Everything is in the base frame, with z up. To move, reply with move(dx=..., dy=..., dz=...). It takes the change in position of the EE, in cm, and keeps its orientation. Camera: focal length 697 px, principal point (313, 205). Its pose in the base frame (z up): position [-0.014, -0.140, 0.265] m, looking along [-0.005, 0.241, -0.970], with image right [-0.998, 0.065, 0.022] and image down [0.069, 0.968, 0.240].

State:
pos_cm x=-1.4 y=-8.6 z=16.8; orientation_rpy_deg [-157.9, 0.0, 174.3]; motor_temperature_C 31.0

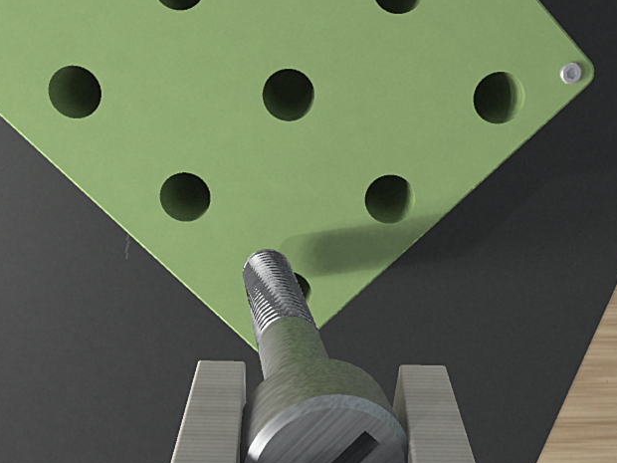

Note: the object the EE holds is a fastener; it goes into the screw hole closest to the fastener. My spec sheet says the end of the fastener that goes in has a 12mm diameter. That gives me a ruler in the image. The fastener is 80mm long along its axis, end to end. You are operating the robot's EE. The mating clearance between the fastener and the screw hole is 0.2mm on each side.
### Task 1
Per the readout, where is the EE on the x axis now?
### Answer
-1.4

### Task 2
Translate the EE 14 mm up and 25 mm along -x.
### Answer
move(dx=-2.5, dy=0.0, dz=1.4)
